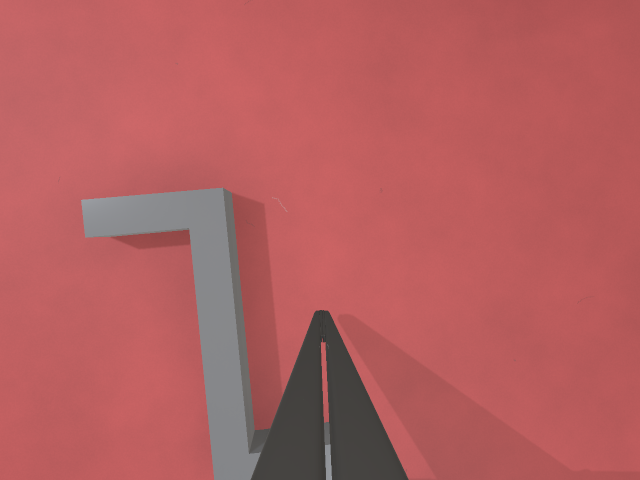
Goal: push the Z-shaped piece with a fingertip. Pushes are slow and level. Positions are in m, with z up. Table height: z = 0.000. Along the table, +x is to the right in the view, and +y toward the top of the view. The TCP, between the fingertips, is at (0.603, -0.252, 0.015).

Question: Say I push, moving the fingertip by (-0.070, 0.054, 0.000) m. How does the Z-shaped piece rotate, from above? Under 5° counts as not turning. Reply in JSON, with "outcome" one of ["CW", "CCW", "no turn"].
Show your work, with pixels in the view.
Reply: The push goes from (321, 313) to (176, 202).
In the view, it goes mostly left.
The center of mass is at (224, 335).
The push's line passes above the center of mass.
Pushing left, above the center of mass, turns it counterclockwise.
Answer: {"outcome": "CCW"}
